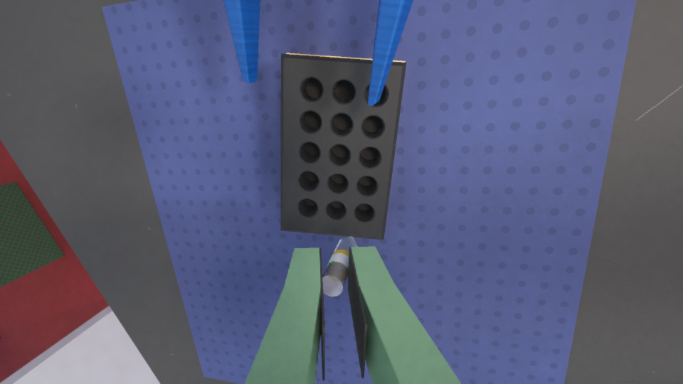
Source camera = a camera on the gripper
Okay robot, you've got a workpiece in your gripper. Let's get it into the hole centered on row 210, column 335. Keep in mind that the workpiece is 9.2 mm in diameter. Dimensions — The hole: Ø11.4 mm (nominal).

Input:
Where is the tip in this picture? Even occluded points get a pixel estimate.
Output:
(351, 238)
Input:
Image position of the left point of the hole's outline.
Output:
(326, 209)
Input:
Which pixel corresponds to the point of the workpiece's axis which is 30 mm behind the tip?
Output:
(336, 273)
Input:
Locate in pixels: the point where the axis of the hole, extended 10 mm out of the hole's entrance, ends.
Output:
(334, 218)
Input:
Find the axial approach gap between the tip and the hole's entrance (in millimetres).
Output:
31.0 mm
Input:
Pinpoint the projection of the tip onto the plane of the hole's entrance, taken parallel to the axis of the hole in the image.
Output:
(353, 212)
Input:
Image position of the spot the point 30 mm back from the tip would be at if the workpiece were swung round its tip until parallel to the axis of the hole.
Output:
(348, 274)
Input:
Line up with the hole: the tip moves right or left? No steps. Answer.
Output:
Left
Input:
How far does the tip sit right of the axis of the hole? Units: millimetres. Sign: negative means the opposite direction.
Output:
10.0
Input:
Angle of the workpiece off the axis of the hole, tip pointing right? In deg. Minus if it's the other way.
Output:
9
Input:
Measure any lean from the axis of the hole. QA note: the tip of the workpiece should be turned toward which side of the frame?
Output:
Left
